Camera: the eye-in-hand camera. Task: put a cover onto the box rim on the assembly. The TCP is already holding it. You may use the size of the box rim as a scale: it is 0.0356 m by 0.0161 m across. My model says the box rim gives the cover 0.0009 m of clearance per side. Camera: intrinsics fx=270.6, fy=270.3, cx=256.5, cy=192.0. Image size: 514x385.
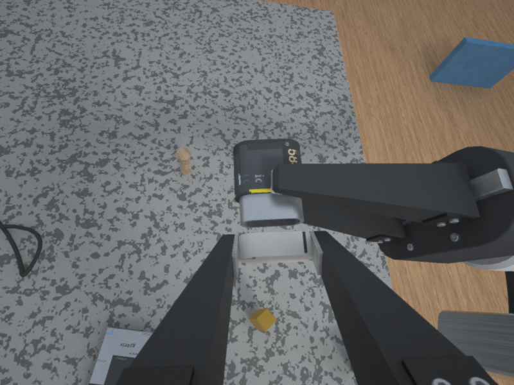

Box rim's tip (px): (272, 223)
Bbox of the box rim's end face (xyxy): [240, 218, 304, 227]
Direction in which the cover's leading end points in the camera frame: [-0.03, -0.91, 0.40]
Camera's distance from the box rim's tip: 15.2 cm
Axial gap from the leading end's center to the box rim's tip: 6.9 mm
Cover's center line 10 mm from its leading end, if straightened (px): (275, 254)

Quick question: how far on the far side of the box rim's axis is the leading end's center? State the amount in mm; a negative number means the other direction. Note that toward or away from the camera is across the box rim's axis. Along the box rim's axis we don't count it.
3.1

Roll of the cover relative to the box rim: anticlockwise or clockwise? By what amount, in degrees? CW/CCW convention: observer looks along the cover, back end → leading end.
Anticlockwise, 1°

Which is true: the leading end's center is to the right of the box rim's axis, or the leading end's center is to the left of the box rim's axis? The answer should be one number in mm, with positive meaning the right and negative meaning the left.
0.7

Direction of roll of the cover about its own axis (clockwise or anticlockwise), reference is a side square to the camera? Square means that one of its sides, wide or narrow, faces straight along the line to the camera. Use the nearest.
Clockwise

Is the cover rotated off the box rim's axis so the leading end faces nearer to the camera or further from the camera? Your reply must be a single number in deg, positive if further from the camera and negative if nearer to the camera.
2
